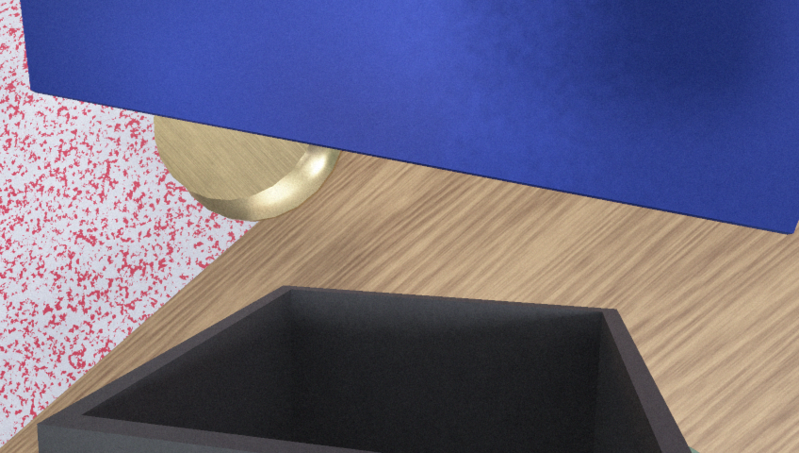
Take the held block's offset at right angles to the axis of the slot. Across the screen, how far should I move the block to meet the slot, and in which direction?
4 mm to the left
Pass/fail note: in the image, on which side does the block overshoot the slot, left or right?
Right
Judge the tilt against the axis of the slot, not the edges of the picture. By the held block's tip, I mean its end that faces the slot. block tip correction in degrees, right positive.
6
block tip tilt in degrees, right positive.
-6
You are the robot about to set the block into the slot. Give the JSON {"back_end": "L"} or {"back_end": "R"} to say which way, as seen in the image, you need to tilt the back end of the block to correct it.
{"back_end": "L"}
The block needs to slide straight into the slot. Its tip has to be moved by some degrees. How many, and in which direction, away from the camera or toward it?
15 degrees, toward the camera.
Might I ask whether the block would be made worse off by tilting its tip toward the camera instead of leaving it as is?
No
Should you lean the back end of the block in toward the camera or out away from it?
away
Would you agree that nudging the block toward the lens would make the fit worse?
Yes
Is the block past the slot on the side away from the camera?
No
